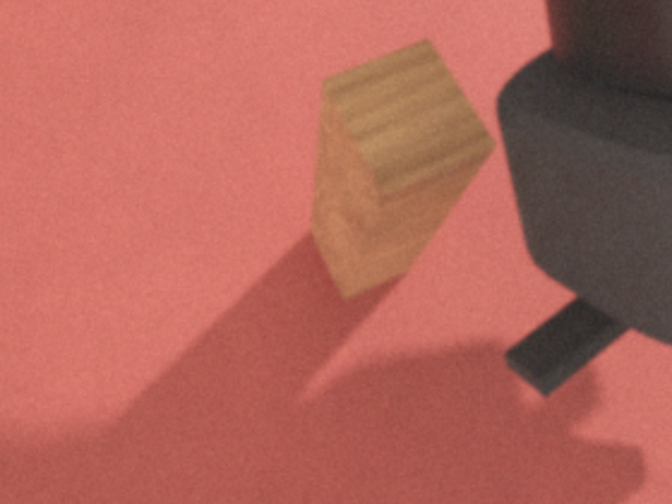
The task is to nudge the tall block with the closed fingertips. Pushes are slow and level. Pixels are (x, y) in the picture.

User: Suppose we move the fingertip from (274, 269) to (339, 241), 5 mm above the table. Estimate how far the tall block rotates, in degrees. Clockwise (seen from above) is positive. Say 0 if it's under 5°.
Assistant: 23
